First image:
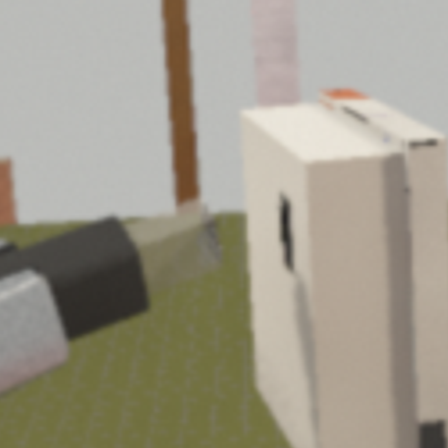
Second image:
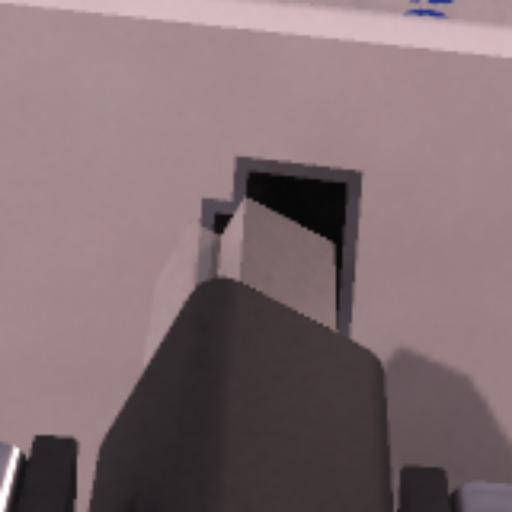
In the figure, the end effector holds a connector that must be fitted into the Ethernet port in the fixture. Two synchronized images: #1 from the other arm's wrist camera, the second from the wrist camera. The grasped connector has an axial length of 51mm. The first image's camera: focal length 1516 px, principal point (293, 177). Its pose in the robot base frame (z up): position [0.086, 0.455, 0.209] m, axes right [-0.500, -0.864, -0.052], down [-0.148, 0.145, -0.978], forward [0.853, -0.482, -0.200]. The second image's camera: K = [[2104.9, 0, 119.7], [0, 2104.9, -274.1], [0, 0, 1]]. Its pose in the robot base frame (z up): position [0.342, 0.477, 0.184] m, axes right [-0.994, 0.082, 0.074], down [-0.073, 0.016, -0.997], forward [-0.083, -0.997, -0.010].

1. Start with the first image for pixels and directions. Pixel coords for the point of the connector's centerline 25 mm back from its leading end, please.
(79, 282)

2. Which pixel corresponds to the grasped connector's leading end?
(212, 232)

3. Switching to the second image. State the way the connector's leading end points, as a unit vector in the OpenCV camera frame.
[0.09, -0.23, 0.97]

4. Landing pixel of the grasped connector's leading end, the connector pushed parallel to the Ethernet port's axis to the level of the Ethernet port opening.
(278, 241)

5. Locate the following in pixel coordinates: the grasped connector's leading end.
(247, 288)

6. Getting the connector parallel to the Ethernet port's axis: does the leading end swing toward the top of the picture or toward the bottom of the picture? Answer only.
Down

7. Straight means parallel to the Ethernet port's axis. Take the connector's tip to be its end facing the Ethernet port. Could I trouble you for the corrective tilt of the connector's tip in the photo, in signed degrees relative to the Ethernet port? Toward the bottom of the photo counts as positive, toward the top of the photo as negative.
+14°

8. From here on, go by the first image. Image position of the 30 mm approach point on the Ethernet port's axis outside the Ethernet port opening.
(119, 250)

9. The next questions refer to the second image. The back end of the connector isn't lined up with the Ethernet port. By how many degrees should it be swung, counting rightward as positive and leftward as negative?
-8°

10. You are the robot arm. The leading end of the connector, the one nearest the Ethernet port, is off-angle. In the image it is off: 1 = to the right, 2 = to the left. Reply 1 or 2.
2

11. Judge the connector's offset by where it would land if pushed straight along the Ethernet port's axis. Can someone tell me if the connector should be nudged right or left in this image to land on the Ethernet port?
It should be nudged right.

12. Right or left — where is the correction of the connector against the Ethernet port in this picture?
Right

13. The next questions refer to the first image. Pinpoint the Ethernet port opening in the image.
(287, 233)

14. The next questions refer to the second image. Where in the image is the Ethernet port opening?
(291, 261)

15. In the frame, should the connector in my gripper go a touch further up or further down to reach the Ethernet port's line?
down

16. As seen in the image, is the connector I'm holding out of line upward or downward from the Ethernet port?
upward

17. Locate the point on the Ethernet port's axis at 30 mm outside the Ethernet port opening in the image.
(215, 386)

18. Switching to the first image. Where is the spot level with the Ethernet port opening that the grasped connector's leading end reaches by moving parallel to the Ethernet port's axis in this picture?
(285, 224)

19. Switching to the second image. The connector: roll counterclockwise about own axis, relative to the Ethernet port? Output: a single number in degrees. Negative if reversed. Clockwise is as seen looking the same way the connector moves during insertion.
-25

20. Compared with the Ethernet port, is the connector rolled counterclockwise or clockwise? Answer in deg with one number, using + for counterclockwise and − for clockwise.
-25
